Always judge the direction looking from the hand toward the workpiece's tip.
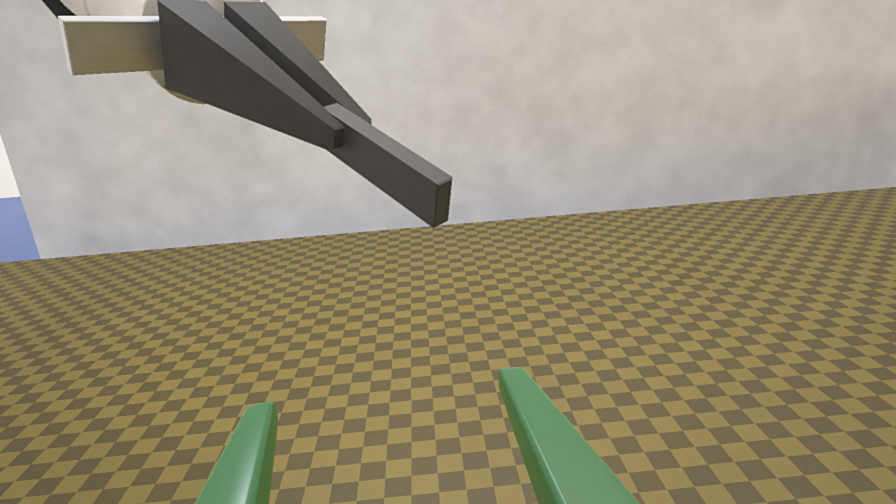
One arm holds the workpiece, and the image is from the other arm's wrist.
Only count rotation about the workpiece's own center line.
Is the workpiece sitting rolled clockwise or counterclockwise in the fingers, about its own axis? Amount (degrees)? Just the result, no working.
9 degrees clockwise
